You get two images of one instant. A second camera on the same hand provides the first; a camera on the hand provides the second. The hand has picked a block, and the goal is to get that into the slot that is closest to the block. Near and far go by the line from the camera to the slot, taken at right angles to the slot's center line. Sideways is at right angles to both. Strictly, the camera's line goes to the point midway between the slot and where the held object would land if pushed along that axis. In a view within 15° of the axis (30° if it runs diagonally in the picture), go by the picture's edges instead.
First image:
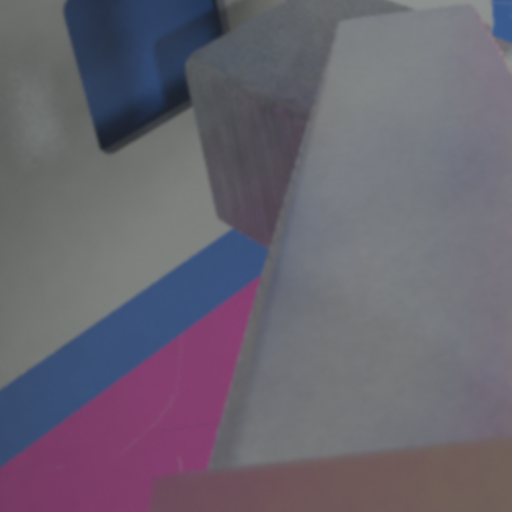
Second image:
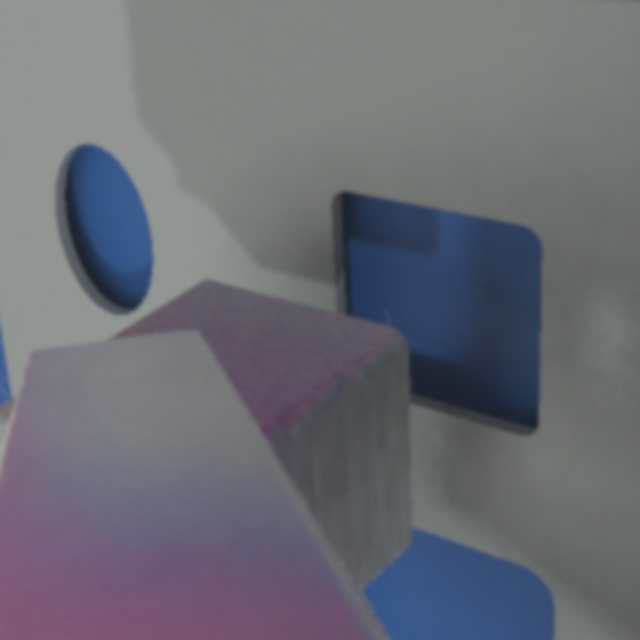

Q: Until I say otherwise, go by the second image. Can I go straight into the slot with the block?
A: Yes. It's lined up and straight, so slide it straight in.
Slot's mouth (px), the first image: (156, 42)
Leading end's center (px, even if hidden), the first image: (273, 97)
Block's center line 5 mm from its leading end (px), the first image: (298, 109)
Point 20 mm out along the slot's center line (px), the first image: (239, 79)
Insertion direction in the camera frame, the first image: [-0.71, -0.23, 0.67]
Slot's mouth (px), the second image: (432, 312)
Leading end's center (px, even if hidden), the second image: (304, 410)
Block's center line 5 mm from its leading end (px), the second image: (277, 430)
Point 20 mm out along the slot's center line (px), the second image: (341, 384)
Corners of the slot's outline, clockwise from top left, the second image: (330, 187), (542, 229), (539, 441), (340, 382)
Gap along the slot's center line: 27.3 mm
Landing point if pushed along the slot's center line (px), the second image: (432, 309)
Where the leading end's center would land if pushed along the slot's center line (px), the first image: (157, 44)
